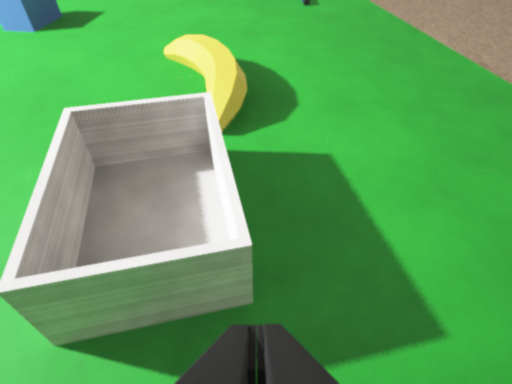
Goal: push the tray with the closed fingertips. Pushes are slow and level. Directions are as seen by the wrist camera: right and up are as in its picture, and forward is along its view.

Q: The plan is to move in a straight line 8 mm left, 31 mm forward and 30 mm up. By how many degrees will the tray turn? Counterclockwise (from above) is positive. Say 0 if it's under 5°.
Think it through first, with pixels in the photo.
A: The push goes from [256, 332] to [236, 229].
In the photo, it goes mostly up.
The center of mass is at [150, 201]. Projected to the push's height, it's at [145, 186].
The push's line passes right of the center of mass.
Pushing up, right of the center of mass, turns it counterclockwise.
Answer: 10

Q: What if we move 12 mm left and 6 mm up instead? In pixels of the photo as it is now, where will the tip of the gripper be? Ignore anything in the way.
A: [218, 312]

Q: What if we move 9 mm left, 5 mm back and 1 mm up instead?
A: [228, 334]

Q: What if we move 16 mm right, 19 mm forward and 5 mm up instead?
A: [296, 299]

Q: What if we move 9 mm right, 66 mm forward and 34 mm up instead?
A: [272, 216]
